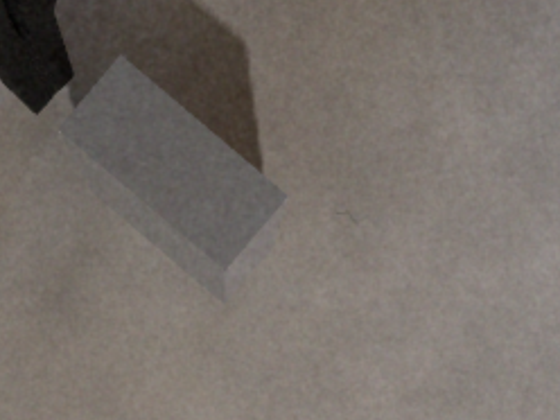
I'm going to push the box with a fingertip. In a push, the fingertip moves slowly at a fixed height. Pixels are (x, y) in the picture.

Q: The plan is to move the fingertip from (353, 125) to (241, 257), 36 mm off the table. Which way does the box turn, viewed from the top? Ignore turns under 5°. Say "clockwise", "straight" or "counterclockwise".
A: clockwise
